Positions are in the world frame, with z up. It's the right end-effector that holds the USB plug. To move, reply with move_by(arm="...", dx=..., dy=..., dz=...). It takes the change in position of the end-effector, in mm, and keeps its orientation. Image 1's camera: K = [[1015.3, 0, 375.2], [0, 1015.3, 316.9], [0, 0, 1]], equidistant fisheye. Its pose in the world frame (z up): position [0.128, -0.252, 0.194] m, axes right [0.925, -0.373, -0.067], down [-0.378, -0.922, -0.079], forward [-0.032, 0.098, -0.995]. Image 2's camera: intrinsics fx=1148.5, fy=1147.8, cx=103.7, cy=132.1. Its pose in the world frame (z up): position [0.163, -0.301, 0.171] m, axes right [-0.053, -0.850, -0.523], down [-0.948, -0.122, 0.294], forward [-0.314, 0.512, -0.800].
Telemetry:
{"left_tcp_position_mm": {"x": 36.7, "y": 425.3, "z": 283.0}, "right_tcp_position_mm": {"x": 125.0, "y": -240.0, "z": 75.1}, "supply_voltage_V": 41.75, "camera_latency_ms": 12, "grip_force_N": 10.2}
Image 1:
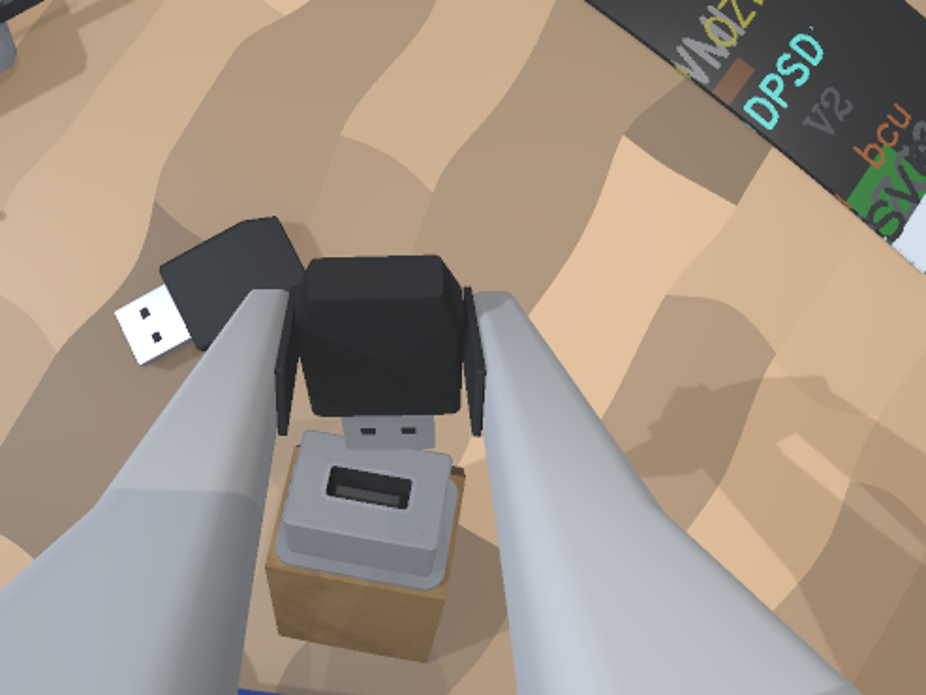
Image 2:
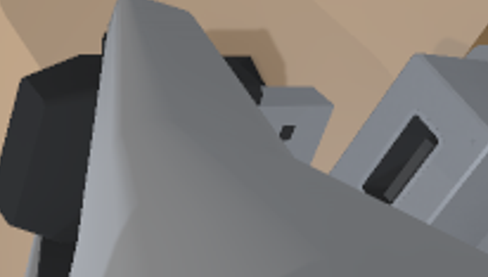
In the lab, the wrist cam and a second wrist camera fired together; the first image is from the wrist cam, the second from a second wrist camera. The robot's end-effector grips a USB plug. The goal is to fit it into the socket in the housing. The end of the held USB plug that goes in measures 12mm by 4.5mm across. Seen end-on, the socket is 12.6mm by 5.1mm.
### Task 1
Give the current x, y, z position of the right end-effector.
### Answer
{"x": 125.0, "y": -240.0, "z": 75.1}

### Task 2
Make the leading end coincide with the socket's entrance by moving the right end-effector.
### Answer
move_by(arm="right", dx=-6.9, dy=-6.3, dz=-14.3)
